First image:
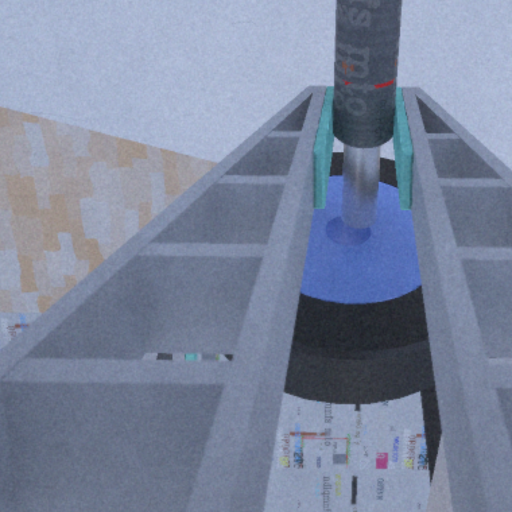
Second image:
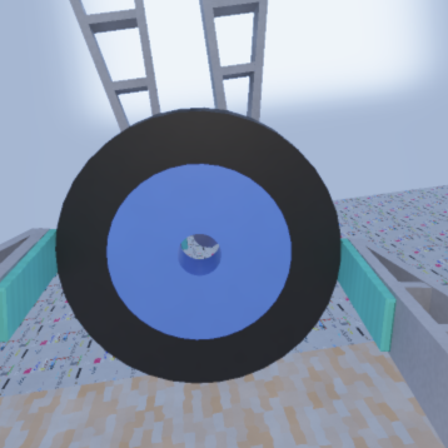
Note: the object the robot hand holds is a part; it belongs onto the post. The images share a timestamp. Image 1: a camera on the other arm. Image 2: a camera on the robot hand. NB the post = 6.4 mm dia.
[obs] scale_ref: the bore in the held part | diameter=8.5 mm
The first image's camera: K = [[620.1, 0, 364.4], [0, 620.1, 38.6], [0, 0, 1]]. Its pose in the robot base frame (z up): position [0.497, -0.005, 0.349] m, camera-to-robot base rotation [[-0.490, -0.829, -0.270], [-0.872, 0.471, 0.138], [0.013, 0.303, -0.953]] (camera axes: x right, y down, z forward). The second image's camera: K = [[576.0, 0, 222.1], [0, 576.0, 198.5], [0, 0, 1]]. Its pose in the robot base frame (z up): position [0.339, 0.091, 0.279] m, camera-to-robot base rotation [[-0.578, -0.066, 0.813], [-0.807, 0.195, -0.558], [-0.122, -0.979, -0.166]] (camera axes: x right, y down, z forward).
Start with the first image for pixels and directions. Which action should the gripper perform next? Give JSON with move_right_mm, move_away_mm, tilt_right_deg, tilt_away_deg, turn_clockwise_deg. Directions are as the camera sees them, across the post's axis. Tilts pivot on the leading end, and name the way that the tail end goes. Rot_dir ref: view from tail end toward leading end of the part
{"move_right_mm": 1.9, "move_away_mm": -0.2, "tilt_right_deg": 3, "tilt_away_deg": 0, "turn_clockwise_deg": 0}
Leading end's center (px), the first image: (348, 230)
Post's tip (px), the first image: (359, 217)
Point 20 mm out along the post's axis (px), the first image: (355, 301)
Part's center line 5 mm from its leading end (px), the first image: (346, 252)
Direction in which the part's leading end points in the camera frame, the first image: [0.09, -0.93, -0.36]
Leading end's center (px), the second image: (199, 239)
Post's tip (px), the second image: (207, 233)
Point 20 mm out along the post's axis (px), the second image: (213, 265)
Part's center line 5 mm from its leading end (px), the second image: (199, 247)
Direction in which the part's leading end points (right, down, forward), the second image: [-0.03, -0.23, 0.97]
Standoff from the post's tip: 3.2 mm
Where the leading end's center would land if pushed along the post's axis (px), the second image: (199, 235)
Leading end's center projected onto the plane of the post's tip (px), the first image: (348, 216)
